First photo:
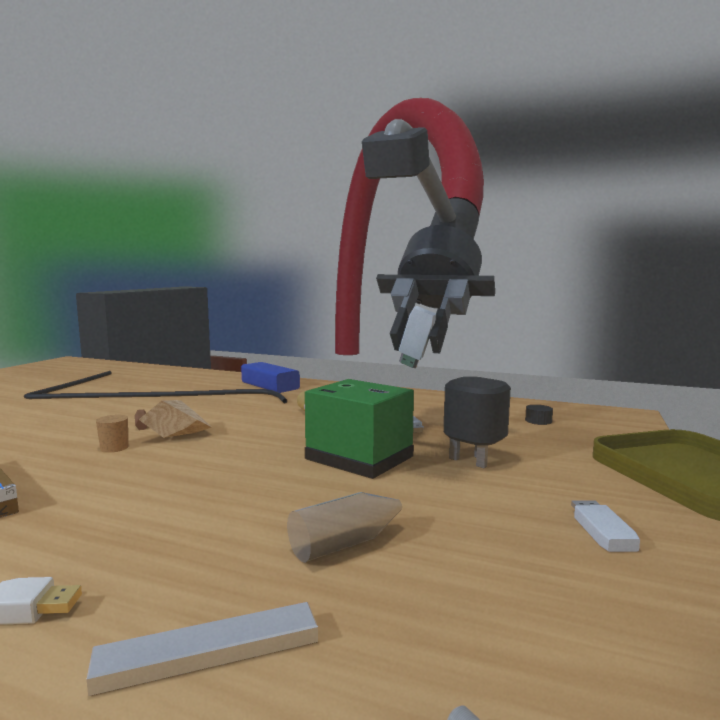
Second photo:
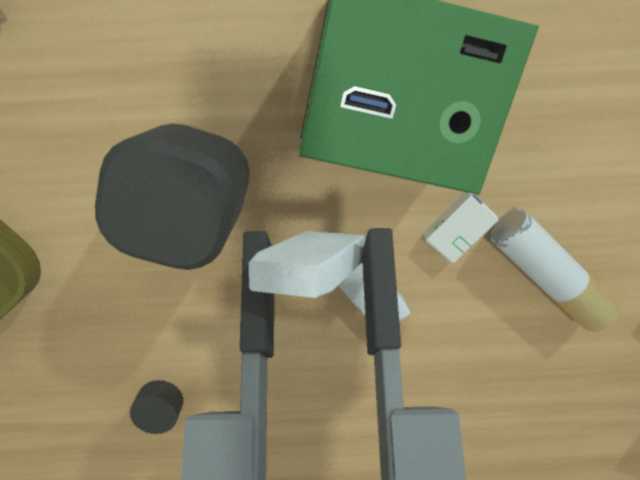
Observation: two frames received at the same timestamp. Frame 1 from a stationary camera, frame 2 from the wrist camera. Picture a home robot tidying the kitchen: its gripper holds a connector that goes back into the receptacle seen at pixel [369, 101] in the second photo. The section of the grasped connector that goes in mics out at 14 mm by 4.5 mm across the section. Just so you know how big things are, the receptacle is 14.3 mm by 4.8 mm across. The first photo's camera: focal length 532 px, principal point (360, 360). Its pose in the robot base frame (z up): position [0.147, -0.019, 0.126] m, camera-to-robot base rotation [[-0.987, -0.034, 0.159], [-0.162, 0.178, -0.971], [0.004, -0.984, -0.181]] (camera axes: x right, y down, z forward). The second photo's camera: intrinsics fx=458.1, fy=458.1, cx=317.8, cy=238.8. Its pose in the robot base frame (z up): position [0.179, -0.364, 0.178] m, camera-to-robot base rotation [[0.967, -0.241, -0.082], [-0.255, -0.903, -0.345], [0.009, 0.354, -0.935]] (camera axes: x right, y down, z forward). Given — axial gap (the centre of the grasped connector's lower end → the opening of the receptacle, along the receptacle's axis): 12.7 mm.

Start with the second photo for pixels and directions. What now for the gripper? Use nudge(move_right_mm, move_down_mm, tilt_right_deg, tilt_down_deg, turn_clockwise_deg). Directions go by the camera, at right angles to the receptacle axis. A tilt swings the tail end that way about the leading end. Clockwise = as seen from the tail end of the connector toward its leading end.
nudge(7.9, -38.9, 19, 10, 14)
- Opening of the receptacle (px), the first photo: (378, 391)
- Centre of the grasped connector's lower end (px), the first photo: (407, 364)
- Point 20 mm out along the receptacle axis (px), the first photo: (378, 362)
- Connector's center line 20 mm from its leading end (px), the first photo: (414, 341)
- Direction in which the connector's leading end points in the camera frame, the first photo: [-0.24, 0.86, 0.45]
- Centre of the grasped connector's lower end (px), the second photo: (342, 240)
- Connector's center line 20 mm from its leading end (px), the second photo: (321, 254)
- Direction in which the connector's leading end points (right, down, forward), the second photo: [0.32, -0.17, 0.93]
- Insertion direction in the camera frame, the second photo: [-0.01, -0.35, 0.94]
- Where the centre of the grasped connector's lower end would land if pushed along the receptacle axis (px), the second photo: (340, 226)
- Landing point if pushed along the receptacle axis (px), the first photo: (407, 381)
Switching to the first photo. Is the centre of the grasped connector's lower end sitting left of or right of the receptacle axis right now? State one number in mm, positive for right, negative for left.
21
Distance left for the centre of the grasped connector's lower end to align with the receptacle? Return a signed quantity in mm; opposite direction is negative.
21
